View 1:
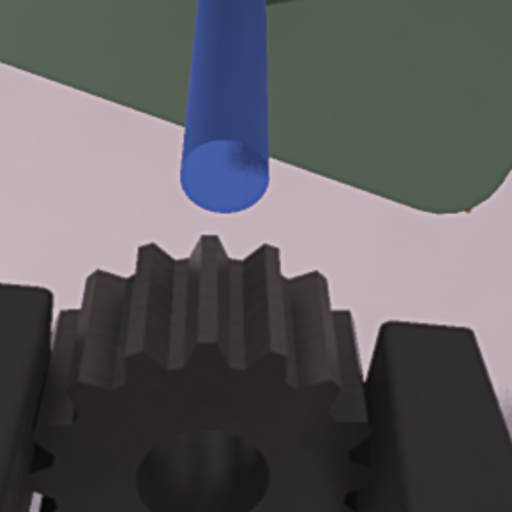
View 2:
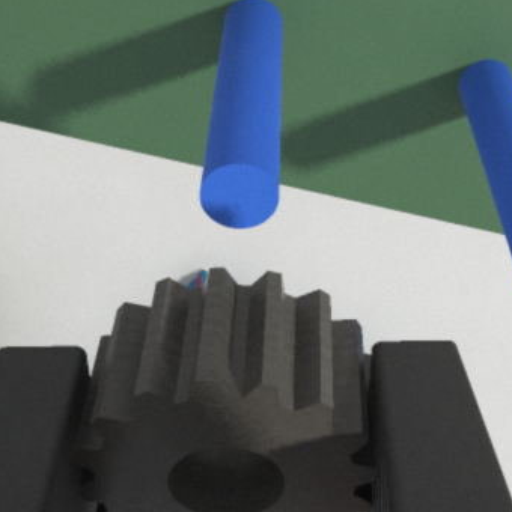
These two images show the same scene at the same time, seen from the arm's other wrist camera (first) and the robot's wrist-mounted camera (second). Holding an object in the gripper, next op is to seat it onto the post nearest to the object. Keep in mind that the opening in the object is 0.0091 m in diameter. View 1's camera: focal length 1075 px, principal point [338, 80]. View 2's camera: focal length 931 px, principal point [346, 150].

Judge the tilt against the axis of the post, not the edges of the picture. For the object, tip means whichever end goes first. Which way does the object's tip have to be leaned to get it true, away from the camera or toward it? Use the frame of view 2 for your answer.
Away
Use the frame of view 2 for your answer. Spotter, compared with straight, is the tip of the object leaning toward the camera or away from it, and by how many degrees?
Toward the camera, 3.1°
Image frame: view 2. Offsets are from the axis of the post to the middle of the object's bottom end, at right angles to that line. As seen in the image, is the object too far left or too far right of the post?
Too far right
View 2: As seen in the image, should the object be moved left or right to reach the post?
Left
